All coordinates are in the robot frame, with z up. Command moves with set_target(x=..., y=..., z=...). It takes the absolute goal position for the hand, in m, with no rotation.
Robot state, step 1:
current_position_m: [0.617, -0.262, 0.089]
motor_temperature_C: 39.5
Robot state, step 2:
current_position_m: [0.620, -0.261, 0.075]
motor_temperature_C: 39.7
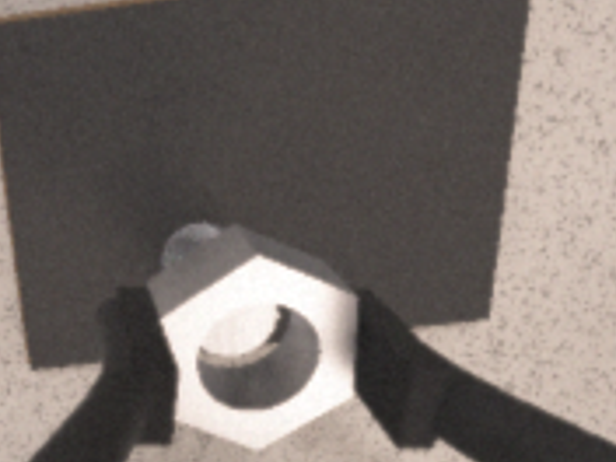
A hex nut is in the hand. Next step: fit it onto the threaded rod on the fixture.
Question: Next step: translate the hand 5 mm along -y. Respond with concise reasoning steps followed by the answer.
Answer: Now at [0.620, -0.261, 0.075]
Move by [0.000, -0.005, 0.000]
x: 0.620 + 0.000 = 0.620
y: -0.261 - 0.005 = -0.266
z: 0.075 + 0.000 = 0.075
Final answer: set_target(x=0.620, y=-0.266, z=0.075)

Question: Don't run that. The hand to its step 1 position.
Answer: set_target(x=0.617, y=-0.262, z=0.089)

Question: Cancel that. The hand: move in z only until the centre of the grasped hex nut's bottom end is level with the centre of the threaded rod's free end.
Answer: set_target(x=0.620, y=-0.261, z=0.053)
